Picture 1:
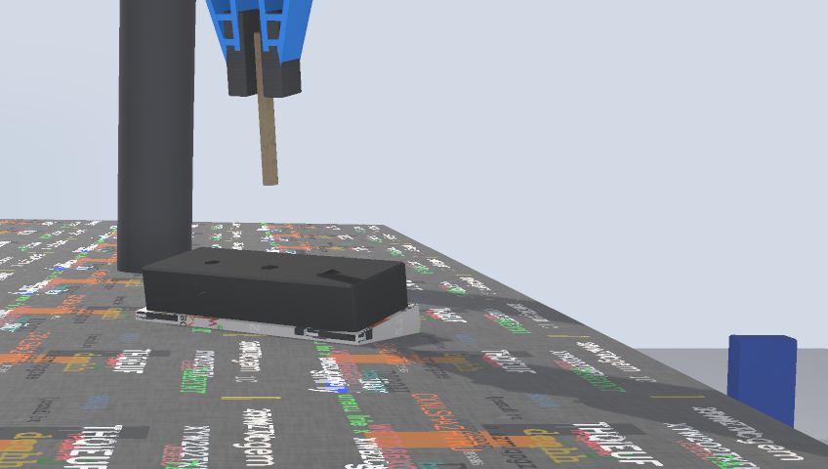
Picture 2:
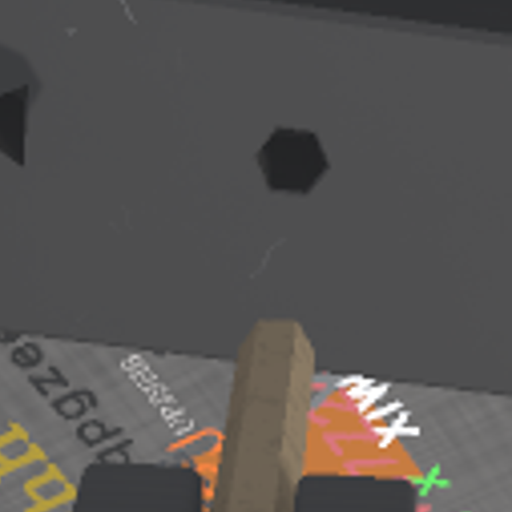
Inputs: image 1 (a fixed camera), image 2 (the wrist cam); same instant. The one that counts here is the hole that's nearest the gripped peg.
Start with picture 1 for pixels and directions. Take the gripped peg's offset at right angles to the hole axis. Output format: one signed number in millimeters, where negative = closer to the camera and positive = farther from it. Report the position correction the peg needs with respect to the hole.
-4.5
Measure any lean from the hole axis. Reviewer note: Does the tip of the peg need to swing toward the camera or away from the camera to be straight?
The tip needs to swing 2° toward the camera.
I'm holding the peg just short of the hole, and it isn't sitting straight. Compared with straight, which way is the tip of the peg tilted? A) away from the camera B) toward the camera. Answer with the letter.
A
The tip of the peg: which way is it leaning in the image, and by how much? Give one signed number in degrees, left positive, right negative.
2°
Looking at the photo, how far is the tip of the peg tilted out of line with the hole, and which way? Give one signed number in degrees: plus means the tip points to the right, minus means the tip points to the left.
-2°
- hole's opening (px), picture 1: (270, 267)
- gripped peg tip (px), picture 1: (270, 184)
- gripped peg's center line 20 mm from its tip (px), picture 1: (268, 142)
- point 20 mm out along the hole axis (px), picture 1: (266, 225)
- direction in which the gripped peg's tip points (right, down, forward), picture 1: [0.03, 0.97, 0.24]
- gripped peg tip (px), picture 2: (276, 351)
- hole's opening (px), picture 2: (291, 161)
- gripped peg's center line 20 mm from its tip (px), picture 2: (264, 440)
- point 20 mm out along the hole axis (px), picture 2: (289, 228)
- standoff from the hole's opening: 38.9 mm
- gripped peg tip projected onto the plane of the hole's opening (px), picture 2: (282, 206)
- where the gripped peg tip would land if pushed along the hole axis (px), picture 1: (277, 264)
